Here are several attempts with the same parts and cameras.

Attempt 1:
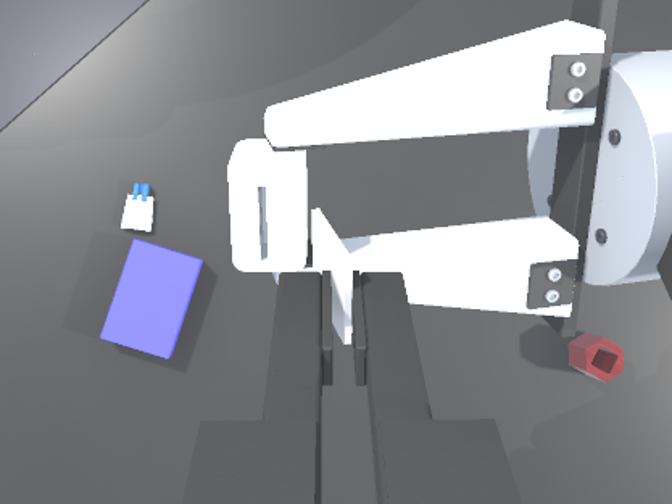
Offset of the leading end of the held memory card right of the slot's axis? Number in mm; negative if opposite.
+15.8
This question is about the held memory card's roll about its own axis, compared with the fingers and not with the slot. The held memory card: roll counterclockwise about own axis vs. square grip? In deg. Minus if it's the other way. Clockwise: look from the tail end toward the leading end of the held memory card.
0
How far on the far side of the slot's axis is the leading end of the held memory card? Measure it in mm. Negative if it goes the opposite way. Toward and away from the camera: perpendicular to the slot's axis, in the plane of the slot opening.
+1.0
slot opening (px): (263, 224)
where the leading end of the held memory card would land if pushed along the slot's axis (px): (316, 232)
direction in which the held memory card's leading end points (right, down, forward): [-0.26, -0.37, 0.89]

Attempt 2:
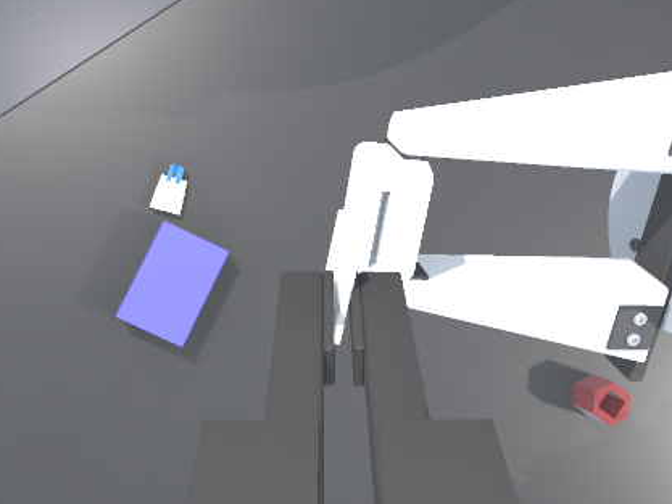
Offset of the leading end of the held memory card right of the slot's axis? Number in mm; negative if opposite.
-13.4
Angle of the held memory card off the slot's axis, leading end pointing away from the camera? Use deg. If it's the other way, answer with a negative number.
-1
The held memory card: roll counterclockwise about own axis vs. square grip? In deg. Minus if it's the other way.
-11
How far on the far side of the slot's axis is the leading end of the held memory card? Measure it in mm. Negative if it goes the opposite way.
+2.2
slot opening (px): (378, 230)
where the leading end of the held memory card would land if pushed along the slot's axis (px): (333, 241)
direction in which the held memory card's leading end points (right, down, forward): [-0.08, -0.36, 0.93]

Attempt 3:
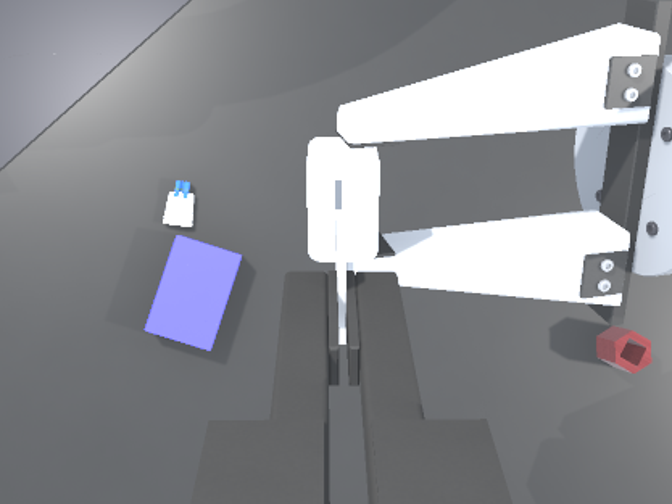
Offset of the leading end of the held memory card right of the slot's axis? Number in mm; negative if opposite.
0.0
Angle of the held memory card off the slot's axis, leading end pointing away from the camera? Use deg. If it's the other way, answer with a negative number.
0
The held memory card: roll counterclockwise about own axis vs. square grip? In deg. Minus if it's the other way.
0
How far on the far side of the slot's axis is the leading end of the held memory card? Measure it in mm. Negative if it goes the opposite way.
0.0
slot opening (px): (338, 216)
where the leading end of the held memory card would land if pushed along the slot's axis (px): (338, 216)
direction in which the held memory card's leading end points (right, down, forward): [0.00, -0.36, 0.93]

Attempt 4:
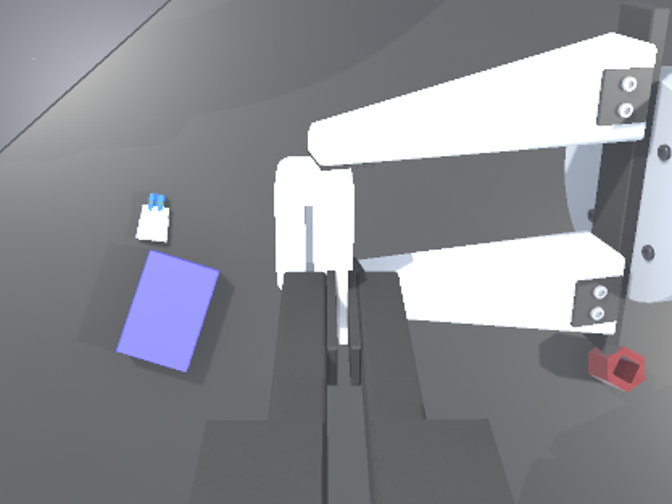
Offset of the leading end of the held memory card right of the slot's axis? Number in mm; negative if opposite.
+7.0
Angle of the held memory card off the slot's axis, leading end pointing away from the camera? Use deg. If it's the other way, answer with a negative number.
0
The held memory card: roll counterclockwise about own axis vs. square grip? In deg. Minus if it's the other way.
0
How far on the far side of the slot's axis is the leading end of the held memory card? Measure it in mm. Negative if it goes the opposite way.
+0.4
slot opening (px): (309, 244)
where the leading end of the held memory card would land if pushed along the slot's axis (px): (333, 245)
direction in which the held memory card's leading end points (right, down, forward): [-0.06, -0.36, 0.93]
